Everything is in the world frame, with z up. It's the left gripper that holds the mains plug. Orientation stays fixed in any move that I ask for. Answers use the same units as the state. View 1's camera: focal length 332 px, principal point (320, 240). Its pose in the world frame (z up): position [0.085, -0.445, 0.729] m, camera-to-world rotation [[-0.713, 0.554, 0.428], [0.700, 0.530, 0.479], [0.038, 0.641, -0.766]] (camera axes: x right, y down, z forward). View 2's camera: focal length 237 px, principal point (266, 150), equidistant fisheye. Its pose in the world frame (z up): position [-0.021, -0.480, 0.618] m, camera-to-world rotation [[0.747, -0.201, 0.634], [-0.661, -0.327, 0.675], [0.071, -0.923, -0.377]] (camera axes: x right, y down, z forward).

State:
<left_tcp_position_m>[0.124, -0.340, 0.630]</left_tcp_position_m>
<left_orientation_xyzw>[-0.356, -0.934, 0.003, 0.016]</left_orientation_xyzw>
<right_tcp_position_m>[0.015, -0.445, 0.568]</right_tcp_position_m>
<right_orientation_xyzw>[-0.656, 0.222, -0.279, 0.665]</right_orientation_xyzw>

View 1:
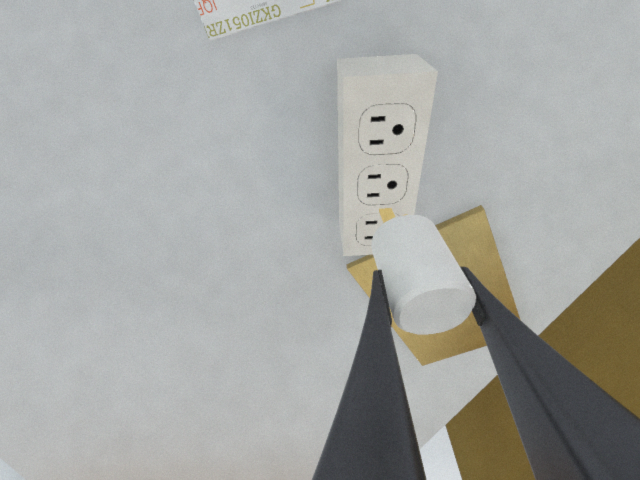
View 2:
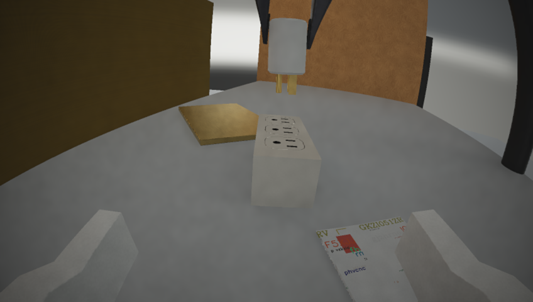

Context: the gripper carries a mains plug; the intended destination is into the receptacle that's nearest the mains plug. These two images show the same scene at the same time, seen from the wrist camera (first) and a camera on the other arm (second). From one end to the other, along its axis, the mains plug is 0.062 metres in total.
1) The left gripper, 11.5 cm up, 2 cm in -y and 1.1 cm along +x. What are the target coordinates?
[0.135, -0.360, 0.745]

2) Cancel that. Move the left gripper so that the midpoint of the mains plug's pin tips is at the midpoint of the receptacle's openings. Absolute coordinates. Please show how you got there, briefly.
Now at [0.124, -0.340, 0.630]
Move by [0.000, 0.000, -0.033]
x: 0.124 + 0.000 = 0.124
y: -0.340 + 0.000 = -0.340
z: 0.630 - 0.033 = 0.597
Answer: [0.124, -0.340, 0.597]
